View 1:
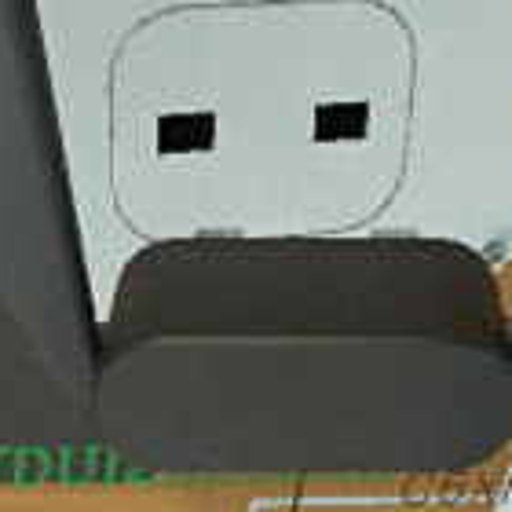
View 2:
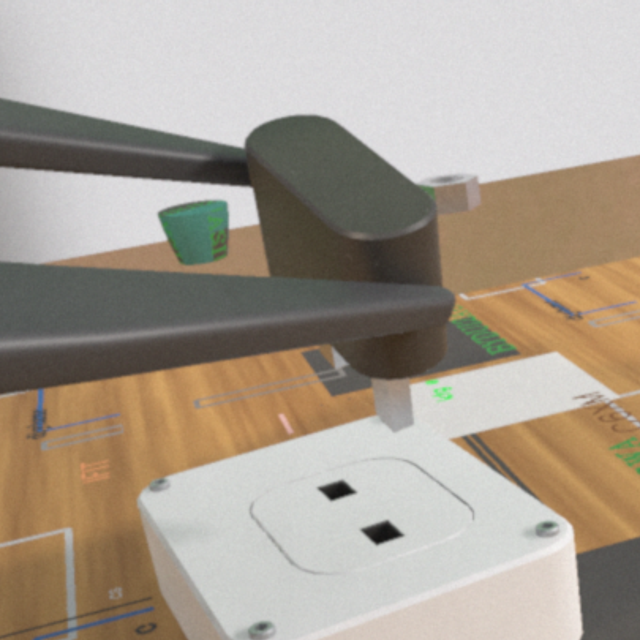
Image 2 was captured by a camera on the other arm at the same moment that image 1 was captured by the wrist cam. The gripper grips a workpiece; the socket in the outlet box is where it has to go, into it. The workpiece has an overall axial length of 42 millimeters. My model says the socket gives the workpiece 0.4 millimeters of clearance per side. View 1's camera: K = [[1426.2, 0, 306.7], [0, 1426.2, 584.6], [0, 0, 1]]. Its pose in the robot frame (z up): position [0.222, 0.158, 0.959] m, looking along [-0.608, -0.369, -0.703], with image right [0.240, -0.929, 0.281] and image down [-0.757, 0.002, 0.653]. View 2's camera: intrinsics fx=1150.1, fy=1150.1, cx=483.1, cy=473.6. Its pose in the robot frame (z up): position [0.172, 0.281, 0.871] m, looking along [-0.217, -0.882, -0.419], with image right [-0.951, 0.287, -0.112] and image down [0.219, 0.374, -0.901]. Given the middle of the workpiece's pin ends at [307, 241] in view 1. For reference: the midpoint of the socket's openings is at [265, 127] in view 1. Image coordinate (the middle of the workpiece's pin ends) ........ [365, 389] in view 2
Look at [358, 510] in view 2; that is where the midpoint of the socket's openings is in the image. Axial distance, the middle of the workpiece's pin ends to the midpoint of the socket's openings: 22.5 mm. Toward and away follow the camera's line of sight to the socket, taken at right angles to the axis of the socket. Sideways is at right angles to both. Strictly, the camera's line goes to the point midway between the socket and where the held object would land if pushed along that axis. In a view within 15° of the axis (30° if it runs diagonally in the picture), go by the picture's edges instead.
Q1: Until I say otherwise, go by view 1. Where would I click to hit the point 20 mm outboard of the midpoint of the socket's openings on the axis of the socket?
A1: [305, 194]
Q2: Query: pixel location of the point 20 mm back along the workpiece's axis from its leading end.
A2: [307, 312]
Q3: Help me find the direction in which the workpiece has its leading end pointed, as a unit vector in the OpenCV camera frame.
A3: [0.00, -0.61, 0.79]
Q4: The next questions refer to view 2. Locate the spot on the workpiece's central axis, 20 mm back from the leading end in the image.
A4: [352, 293]
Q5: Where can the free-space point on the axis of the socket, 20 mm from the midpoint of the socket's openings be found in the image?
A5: [340, 409]
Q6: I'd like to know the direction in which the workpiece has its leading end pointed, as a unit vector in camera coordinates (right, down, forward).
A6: [0.04, 0.75, 0.66]
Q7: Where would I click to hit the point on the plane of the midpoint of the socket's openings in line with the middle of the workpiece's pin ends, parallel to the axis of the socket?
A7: [384, 502]
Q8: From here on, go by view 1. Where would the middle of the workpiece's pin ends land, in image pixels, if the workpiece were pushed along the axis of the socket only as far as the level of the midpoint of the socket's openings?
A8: [261, 162]
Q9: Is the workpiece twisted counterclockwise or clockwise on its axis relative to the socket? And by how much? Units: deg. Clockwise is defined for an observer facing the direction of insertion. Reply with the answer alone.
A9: Counterclockwise, 2.6°
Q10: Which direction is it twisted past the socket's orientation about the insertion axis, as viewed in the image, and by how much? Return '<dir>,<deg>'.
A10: counterclockwise,2.6
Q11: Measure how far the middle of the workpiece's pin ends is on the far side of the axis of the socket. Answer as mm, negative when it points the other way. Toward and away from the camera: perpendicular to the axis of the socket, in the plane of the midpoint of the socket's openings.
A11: 4.3
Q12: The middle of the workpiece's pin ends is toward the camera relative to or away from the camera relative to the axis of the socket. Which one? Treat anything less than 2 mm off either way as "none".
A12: Away
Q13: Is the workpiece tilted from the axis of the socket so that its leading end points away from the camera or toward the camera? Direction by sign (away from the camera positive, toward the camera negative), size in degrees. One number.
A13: 12.5
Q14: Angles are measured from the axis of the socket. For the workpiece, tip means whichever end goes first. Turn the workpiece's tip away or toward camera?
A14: toward
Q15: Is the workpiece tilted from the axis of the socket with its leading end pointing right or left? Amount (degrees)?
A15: Right, 11.8°
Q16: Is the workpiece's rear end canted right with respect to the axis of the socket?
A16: No
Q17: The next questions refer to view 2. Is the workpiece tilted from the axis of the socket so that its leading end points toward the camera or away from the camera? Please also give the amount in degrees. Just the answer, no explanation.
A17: Away, 17.1°
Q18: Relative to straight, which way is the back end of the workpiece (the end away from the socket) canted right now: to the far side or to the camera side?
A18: Camera side
